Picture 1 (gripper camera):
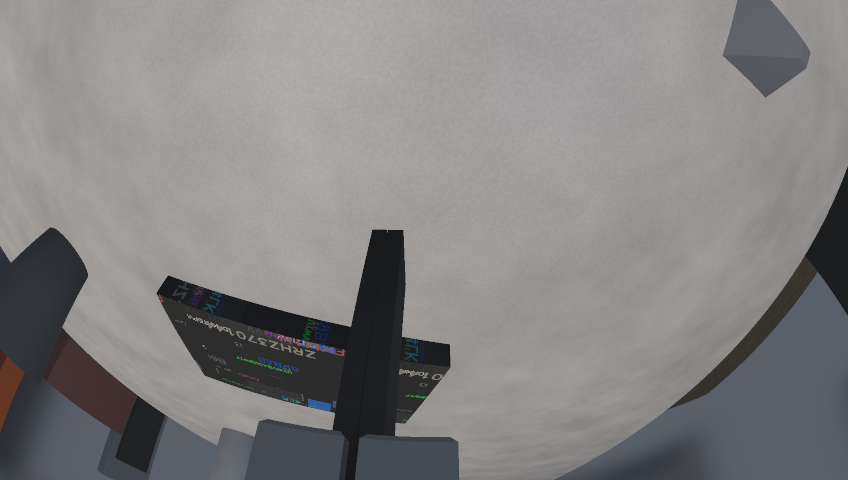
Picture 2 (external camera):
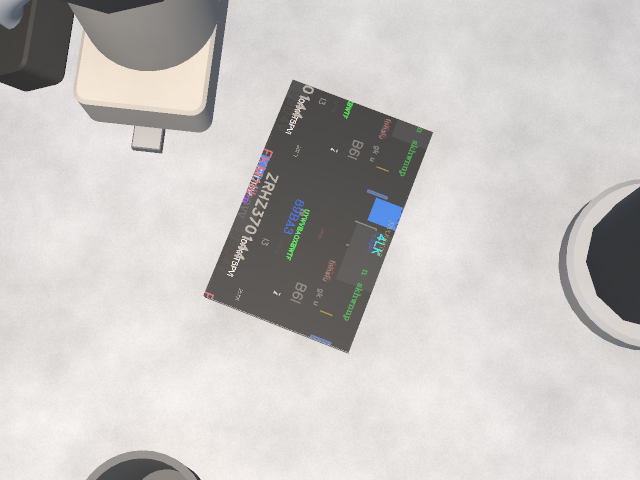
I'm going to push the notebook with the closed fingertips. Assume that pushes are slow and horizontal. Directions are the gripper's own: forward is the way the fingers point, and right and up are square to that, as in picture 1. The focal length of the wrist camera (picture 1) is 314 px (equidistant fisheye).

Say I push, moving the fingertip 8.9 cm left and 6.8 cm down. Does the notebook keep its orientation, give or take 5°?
No

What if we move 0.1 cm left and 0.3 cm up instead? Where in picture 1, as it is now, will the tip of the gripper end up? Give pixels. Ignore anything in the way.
(385, 249)
